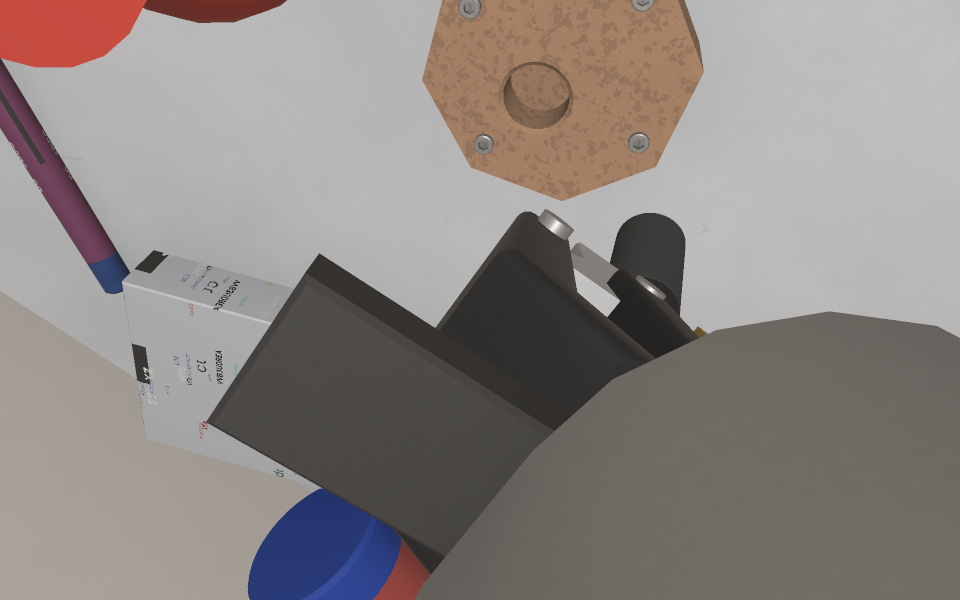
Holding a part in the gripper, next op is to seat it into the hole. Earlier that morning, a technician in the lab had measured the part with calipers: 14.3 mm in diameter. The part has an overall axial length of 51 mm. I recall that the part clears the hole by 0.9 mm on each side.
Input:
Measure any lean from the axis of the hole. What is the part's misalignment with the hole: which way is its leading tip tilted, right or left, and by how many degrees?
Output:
Right, 4.7 degrees

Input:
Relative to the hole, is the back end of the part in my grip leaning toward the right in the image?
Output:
No

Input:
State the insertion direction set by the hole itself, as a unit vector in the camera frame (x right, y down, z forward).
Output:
[0.18, -0.59, 0.79]

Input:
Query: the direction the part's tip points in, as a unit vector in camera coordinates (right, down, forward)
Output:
[0.26, -0.53, 0.81]

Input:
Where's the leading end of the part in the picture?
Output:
(650, 242)

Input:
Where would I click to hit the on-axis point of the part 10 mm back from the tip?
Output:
(646, 266)

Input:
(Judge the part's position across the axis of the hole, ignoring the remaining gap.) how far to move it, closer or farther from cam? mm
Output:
closer, 13 mm

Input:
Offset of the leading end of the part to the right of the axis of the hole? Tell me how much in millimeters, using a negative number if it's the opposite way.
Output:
31

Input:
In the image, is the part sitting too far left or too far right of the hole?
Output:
Right

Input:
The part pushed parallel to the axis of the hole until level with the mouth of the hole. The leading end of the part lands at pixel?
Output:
(651, 166)

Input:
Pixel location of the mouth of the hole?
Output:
(535, 99)

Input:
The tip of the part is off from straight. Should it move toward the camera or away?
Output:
toward

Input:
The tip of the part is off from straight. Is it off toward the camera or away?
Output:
away
